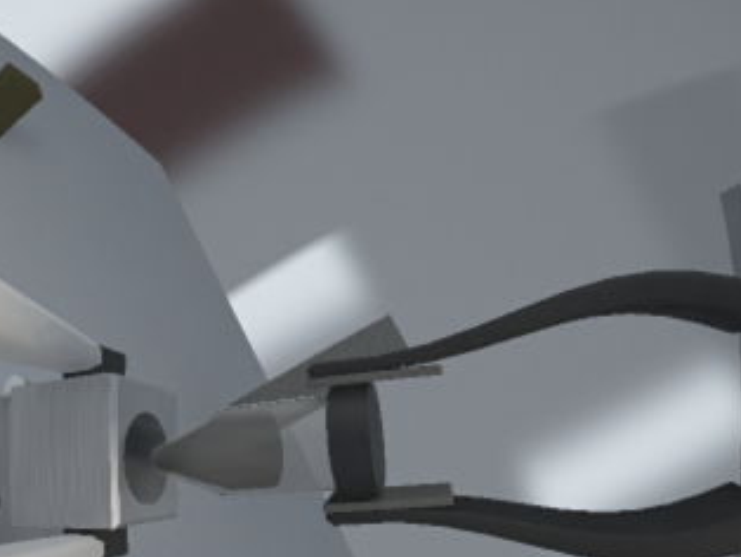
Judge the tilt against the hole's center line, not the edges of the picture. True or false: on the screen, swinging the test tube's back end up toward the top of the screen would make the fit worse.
True
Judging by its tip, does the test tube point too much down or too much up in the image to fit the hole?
down
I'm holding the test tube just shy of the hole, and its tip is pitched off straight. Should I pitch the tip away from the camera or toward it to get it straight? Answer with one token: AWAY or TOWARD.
TOWARD
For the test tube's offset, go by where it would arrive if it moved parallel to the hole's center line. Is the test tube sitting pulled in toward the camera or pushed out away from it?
Pushed out away from the camera, 4.5 mm.
